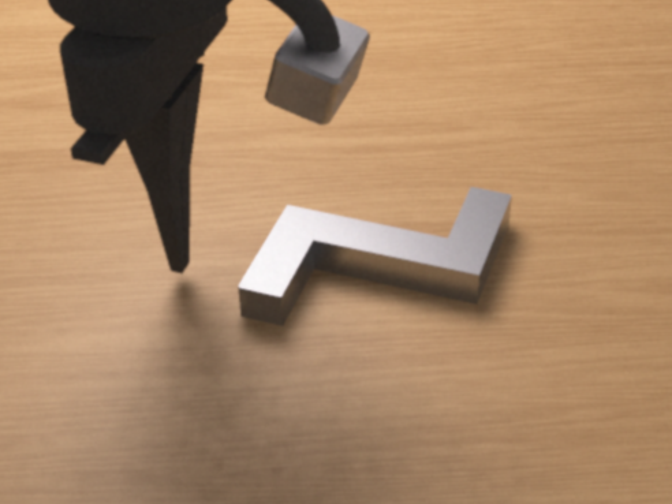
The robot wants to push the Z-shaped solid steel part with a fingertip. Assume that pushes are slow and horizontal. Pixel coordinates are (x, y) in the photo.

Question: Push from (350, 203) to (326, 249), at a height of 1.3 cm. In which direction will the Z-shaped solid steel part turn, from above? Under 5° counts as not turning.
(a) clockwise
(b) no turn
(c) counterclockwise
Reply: c
